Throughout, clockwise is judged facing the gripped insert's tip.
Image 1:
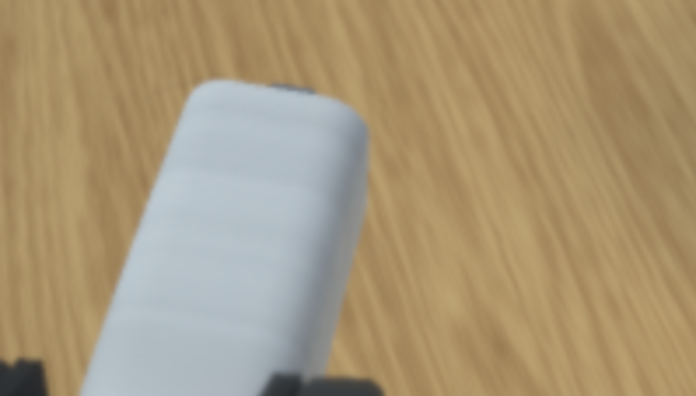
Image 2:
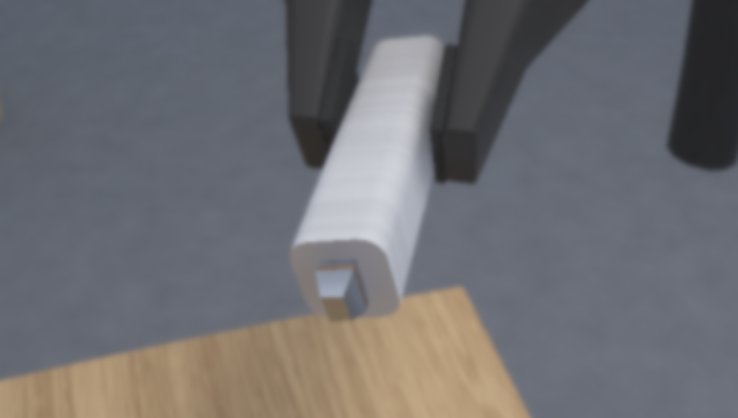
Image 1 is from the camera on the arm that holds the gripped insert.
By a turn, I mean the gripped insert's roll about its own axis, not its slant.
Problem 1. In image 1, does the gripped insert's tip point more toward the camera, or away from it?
away
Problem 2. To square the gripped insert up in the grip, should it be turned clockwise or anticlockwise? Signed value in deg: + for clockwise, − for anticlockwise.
11.8
